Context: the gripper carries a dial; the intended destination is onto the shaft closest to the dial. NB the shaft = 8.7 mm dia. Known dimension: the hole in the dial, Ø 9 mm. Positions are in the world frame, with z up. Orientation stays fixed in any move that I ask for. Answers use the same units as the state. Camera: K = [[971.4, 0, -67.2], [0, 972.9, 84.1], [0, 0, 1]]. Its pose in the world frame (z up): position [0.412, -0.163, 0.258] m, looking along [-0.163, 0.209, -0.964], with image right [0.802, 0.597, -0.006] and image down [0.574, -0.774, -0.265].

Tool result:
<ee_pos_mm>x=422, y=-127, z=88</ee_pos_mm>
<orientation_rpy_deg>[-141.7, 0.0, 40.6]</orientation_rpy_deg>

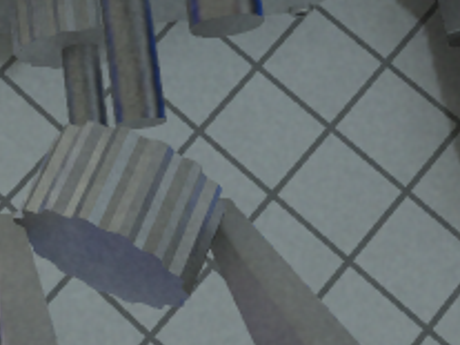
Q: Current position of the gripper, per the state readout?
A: x=422, y=-127, z=88
